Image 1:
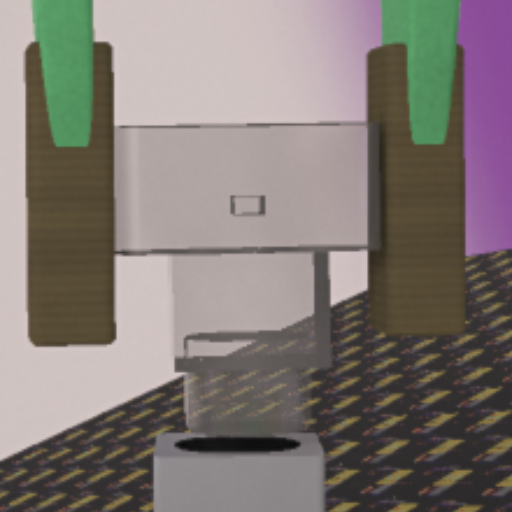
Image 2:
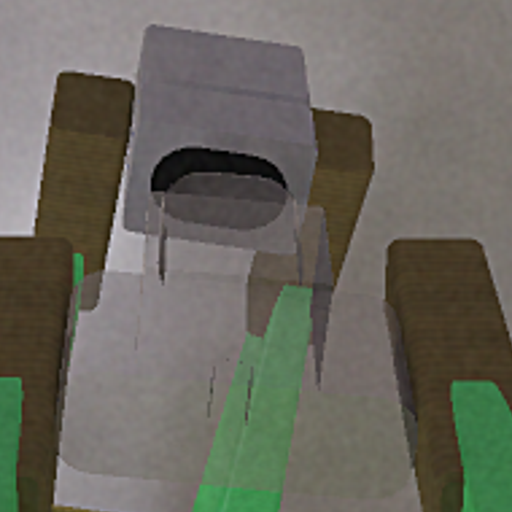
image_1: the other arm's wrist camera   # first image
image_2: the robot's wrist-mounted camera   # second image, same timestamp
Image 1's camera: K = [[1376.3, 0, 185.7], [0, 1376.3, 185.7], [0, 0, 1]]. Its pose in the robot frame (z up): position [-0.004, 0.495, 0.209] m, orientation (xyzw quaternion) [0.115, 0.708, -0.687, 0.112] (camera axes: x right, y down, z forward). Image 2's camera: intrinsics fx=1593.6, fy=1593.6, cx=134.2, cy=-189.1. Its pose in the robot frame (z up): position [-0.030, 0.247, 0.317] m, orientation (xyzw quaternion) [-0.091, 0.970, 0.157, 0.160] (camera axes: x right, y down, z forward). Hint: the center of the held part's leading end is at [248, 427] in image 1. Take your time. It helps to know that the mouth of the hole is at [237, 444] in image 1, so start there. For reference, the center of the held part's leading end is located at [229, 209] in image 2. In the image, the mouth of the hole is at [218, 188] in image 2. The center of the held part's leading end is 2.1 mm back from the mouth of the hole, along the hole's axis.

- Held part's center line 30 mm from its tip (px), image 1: [244, 163]
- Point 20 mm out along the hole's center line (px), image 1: [235, 269]
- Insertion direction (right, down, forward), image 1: [0.01, 1.00, 0.01]
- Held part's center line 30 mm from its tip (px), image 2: [234, 402]
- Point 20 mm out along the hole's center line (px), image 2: [222, 305]
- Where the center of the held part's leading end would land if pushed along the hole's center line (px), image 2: [229, 198]
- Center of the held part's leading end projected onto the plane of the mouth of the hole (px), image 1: [248, 445]

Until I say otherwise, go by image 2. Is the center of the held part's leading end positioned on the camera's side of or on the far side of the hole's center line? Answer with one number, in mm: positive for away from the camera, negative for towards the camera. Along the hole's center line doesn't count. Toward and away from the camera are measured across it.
1.2

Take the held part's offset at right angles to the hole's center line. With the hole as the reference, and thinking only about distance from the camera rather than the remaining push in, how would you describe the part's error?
Further from the camera than the target

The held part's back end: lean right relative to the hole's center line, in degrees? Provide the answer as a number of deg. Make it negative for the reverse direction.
0

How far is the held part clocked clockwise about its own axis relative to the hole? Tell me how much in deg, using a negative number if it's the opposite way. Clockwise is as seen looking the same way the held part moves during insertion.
-4

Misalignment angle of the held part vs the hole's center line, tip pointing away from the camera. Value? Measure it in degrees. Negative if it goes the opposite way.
0

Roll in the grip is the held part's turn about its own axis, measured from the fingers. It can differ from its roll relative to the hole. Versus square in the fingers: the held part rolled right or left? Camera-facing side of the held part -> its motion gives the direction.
Right
